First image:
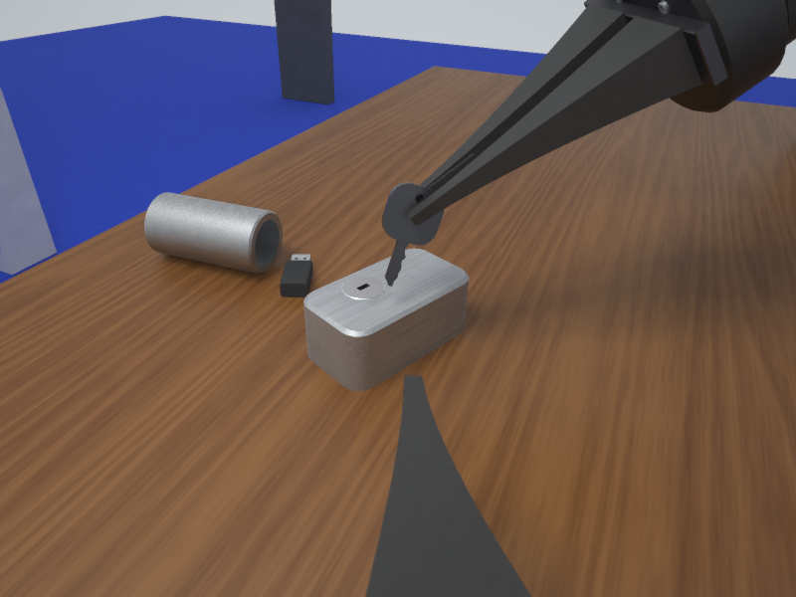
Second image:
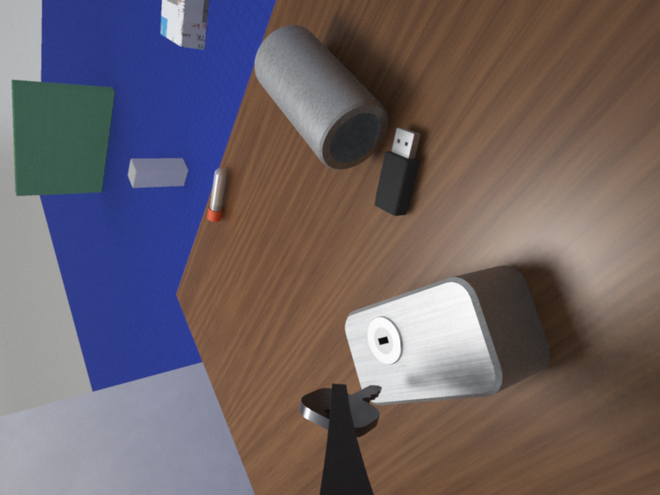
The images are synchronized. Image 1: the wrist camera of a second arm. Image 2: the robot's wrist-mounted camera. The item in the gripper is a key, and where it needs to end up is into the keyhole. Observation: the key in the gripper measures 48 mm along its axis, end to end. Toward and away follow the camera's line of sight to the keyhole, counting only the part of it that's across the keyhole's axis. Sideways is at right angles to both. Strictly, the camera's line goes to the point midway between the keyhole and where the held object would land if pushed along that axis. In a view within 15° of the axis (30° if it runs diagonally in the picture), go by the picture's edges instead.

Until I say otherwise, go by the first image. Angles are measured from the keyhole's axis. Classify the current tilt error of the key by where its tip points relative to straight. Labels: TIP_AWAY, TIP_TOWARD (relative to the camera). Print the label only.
TIP_TOWARD
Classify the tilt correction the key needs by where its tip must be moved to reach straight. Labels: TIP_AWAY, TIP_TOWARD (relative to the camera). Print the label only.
TIP_AWAY
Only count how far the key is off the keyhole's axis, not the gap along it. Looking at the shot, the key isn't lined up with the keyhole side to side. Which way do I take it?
Left
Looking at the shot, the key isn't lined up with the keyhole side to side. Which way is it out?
Right
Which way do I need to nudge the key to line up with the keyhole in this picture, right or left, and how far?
Left, 12.6 mm
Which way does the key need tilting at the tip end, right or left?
Right
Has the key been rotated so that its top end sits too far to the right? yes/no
yes
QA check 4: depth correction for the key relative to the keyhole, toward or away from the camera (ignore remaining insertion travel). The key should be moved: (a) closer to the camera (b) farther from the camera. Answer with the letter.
b
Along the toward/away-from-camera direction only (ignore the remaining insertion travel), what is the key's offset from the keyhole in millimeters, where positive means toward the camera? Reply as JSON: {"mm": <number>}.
{"mm": 14.0}
